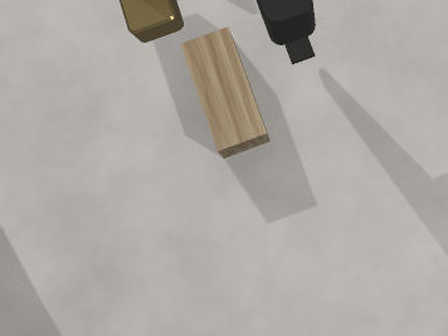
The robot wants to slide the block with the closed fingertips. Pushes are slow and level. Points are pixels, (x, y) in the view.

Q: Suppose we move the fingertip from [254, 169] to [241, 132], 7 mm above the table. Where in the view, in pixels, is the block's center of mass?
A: [225, 93]

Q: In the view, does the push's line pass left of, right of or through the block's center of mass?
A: Through it

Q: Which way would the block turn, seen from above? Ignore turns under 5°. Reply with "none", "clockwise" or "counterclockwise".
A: none
